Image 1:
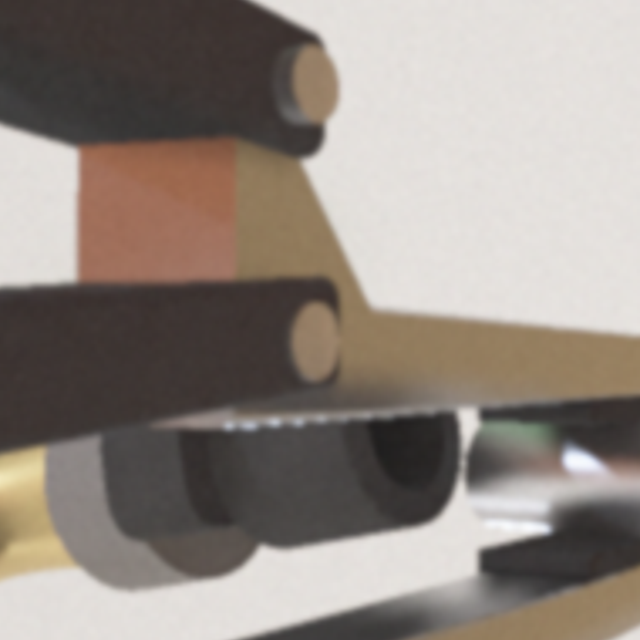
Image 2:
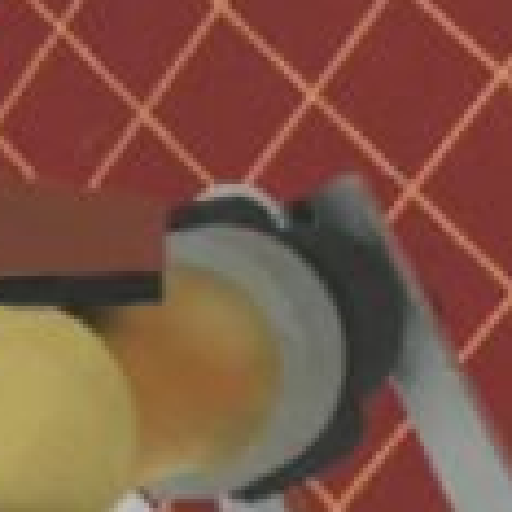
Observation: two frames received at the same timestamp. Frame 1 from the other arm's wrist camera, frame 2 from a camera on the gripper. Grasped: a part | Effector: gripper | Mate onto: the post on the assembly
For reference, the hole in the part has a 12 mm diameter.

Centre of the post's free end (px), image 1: (499, 469)
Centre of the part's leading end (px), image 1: (407, 428)
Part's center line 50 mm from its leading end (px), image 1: (26, 506)
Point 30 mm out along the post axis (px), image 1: (282, 456)
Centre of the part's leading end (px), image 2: (312, 318)
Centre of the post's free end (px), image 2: (231, 238)
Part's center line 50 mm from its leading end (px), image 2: (108, 393)
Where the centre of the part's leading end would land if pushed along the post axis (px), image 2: (316, 320)
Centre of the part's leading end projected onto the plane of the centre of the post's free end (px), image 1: (424, 428)
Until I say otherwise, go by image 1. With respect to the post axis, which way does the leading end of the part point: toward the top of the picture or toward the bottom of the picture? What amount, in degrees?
Up, 11.7°
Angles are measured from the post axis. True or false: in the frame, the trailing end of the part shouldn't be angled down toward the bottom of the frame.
True
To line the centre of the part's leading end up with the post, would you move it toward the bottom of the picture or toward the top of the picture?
Down
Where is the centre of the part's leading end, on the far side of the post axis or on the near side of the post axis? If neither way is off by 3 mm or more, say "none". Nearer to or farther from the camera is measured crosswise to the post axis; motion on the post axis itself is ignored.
Near side
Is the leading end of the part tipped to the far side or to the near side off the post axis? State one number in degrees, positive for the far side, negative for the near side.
5.5
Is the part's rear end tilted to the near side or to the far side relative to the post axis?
Near side
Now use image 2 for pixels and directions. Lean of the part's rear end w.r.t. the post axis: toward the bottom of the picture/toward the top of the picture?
Down
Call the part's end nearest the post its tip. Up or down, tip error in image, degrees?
Up 10.4°
